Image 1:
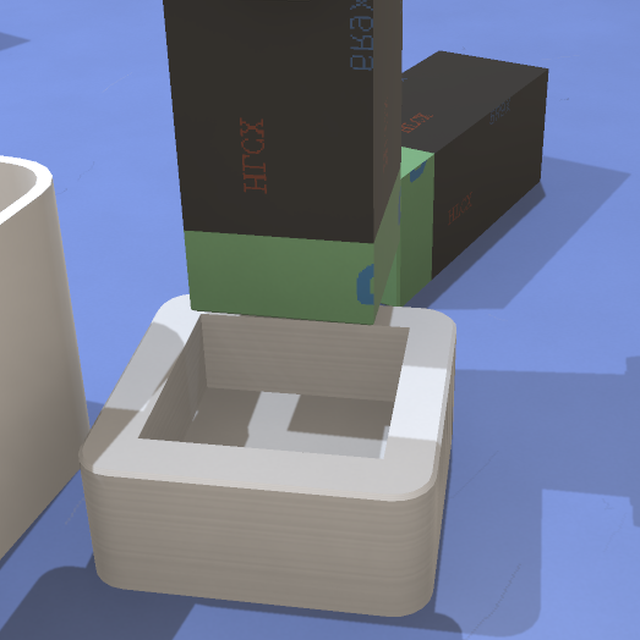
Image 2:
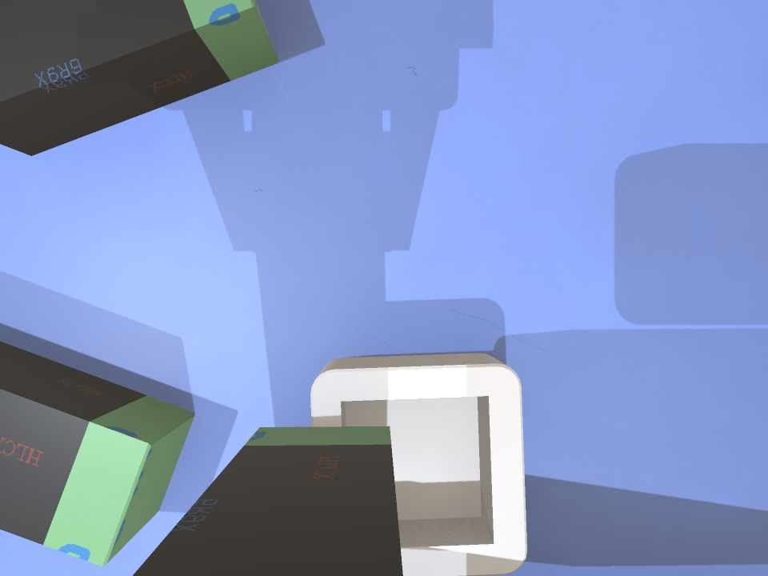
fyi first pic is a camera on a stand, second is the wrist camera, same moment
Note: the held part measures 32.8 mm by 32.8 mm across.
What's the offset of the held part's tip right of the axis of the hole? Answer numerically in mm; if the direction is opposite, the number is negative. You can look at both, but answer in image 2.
-23.8
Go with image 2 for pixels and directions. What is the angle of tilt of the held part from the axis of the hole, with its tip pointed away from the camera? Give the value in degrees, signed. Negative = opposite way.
0
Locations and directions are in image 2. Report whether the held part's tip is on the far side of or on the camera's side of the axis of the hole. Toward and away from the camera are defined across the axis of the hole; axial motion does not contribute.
Far side
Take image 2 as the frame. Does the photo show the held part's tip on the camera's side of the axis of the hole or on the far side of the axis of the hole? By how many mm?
2.5 mm to the far side
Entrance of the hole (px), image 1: (283, 379)
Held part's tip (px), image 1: (300, 275)
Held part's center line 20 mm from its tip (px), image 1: (297, 177)
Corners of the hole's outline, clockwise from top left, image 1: (200, 313), (409, 327), (383, 459), (137, 438)
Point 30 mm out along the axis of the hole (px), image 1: (275, 222)
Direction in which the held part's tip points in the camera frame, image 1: [0.02, 0.87, 0.50]
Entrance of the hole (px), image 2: (417, 472)
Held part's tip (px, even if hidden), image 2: (325, 490)
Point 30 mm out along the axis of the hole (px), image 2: (428, 522)
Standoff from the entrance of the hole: 7.3 mm
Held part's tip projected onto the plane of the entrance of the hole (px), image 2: (328, 480)
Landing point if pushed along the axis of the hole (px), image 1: (302, 309)
